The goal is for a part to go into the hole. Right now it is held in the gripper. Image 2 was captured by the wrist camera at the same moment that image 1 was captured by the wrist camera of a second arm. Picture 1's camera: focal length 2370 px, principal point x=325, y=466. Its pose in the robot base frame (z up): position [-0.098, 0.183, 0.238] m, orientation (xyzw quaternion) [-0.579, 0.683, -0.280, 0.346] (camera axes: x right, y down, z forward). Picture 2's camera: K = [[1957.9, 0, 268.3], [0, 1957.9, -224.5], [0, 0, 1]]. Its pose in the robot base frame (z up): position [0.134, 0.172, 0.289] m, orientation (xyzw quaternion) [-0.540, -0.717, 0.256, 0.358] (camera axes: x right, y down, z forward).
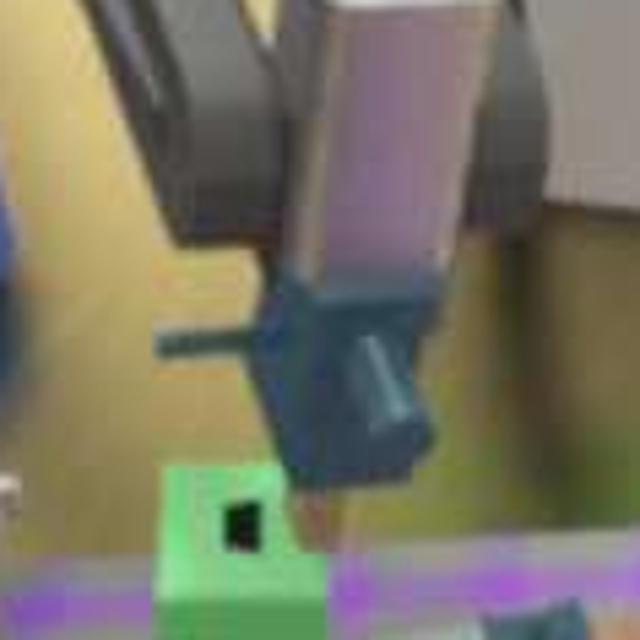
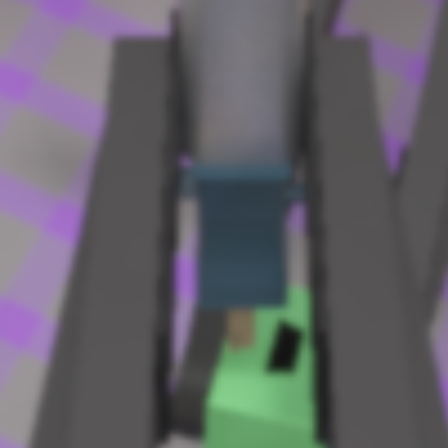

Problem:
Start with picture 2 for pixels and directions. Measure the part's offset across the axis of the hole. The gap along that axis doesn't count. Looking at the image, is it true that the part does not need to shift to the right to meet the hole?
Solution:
No
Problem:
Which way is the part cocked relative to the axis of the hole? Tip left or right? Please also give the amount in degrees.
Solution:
right, 4.1°
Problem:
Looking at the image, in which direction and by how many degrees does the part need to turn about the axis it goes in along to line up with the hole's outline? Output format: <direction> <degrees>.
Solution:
clockwise 13.5
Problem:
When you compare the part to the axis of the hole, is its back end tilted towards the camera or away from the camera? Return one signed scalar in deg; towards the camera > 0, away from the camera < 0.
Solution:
-5.9
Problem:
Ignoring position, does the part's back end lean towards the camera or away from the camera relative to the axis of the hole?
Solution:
away
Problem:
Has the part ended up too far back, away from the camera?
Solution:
Yes
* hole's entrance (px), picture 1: x=243, y=526
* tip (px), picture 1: x=308, y=526
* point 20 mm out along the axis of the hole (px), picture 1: x=243, y=267
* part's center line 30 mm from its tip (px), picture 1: x=363, y=147
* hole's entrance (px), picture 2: x=285, y=348
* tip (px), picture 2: x=242, y=328
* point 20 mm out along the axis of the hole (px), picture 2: x=303, y=202
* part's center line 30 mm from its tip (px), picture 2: x=241, y=70
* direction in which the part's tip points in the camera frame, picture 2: [-0.01, 0.86, 0.52]
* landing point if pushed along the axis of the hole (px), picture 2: x=241, y=331
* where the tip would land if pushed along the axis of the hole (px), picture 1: x=307, y=533
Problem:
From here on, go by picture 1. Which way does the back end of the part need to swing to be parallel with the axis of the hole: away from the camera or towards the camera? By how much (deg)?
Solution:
away, 5.2°
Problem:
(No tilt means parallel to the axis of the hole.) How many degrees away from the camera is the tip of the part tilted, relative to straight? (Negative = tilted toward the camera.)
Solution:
5.2°
